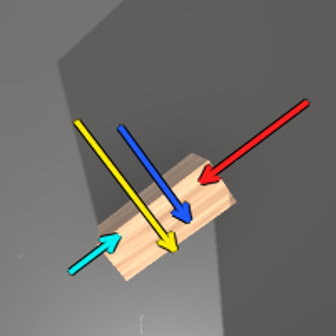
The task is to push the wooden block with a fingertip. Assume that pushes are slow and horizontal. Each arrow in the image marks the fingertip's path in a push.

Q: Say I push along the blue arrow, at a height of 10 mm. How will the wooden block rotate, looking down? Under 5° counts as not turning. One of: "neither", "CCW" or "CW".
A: CW
